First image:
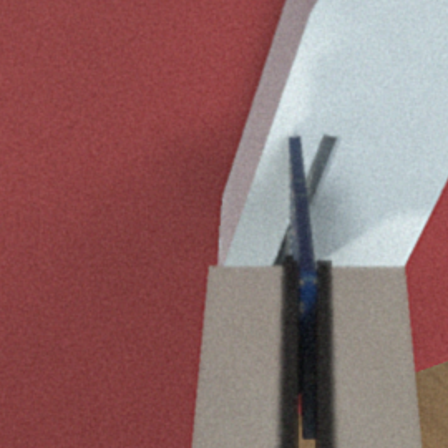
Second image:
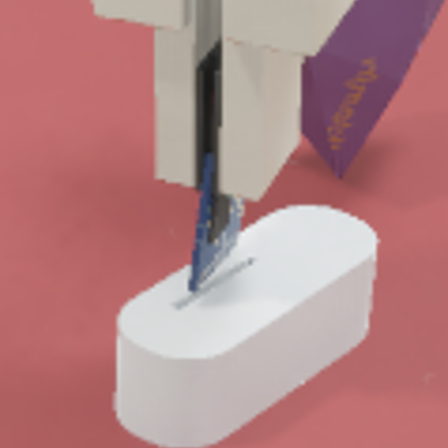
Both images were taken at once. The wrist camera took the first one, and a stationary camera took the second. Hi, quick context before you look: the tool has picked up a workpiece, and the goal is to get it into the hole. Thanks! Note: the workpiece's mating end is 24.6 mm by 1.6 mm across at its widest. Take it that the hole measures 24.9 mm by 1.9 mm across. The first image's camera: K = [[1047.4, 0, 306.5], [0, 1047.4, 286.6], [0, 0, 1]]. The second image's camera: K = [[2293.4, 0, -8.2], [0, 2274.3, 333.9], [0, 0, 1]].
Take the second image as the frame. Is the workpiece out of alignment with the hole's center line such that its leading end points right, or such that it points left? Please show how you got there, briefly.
Leading end at (212, 268)
10 mm back along its center line: (219, 224)
If it were straight, that would be at (215, 226)
The difference has a component of 3.5 px right
At about 5.01 px/mm, that's 3.5 / 5.01 = 0.7 mm
Its tail end leans asin(0.7 / 10) = 4° that way, so its leading end points left
So: Left

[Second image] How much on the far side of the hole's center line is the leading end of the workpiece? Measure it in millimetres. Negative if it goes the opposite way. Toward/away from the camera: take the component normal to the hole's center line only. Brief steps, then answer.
The second image: leading end at (212, 268), hole at (214, 281)
The first image: leading end at (295, 216), hole at (302, 210)
Let g be the gap along the axis, d the offset away from the second image's camera, and s the offset to the right in the second image
s ≈ -0.6 mm
In the second image it looks 2.7 mm out along the axis: 0.84 g + 0.55 d = 2.7
In the first image it looks 0.8 mm out along the axis: 0.61 g - 0.75 d - 0.25 s = 0.8
Solving: g = 2.5 mm, d = 1.1 mm
So: 1.1

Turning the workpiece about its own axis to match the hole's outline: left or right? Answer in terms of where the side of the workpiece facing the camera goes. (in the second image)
Left
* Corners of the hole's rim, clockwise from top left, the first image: (323, 136), (337, 139), (283, 276), (270, 273)
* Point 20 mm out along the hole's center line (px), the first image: (304, 308)
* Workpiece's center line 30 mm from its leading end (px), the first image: (308, 357)
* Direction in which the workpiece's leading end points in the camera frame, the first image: [-0.06, -0.59, 0.81]
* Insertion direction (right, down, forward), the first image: [-0.02, -0.67, 0.74]
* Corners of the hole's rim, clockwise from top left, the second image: (172, 304), (249, 255), (256, 259), (179, 308)
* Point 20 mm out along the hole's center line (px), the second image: (220, 197)
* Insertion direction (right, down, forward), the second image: [0.00, 0.82, 0.57]
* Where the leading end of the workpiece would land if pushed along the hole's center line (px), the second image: (212, 278)
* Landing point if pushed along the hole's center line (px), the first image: (295, 205)

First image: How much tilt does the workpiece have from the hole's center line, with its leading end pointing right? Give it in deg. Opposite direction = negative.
-2

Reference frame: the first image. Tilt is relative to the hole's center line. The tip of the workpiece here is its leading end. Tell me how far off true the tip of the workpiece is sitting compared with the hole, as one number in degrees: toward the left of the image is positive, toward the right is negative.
2°
